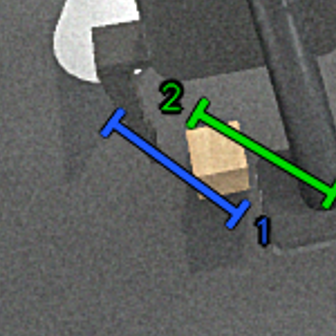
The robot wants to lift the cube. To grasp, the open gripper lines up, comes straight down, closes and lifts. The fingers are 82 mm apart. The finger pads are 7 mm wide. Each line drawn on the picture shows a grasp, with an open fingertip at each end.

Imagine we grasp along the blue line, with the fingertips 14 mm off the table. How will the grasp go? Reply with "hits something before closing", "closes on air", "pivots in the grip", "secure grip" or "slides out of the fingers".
slides out of the fingers
